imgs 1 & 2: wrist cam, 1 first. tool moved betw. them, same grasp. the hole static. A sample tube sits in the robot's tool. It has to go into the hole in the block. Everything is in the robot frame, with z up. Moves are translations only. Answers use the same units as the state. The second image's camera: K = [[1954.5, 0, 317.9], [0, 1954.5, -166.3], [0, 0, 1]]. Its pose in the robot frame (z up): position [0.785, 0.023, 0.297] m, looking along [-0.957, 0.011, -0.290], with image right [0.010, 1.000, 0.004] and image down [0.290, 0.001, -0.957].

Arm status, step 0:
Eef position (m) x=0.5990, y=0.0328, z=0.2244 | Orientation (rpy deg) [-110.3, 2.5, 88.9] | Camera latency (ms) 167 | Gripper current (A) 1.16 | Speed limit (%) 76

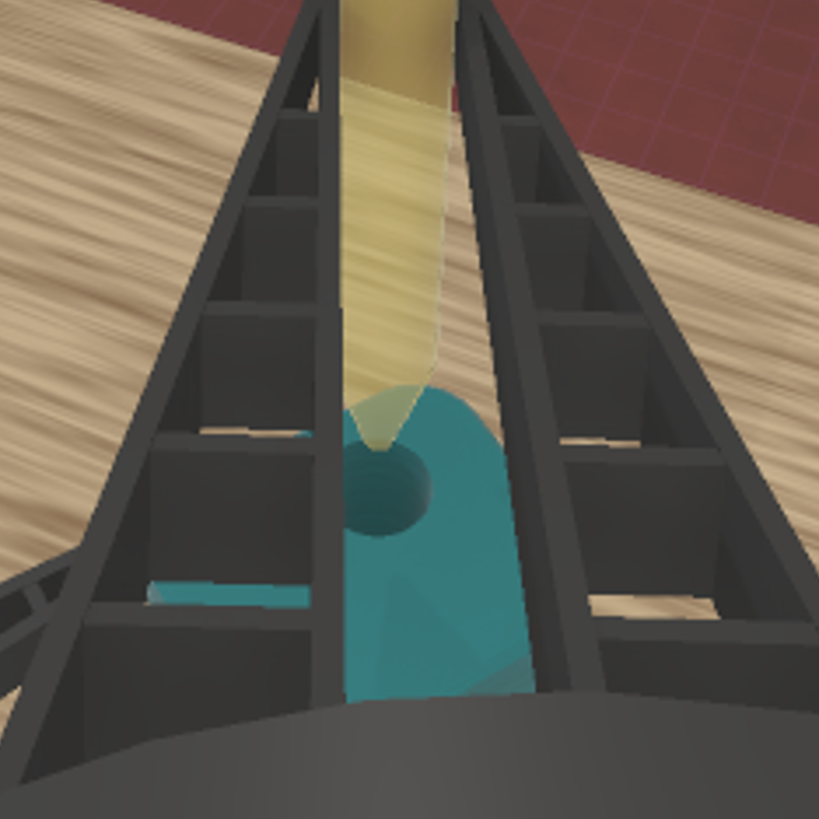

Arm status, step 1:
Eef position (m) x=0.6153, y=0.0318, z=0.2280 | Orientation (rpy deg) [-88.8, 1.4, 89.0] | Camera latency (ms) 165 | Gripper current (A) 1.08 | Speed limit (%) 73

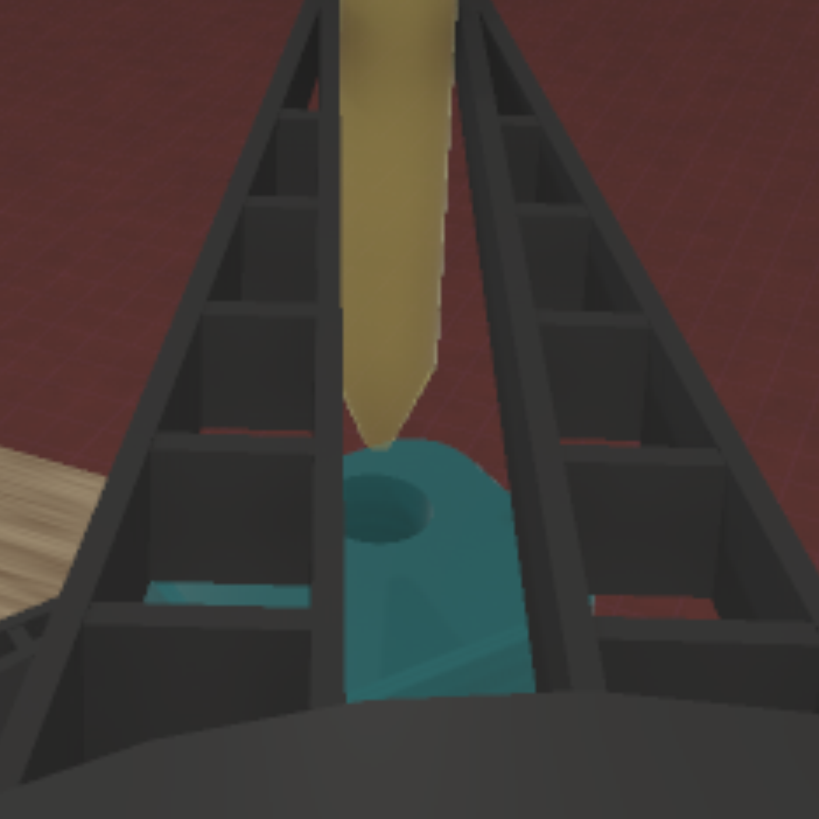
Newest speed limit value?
73%
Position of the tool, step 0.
x=0.5990, y=0.0328, z=0.2244
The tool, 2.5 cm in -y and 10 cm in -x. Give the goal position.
x=0.5153, y=0.0068, z=0.2280
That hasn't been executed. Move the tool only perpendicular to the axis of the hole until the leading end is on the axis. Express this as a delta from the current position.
x=-0.0001, y=0.0001, z=0.0000
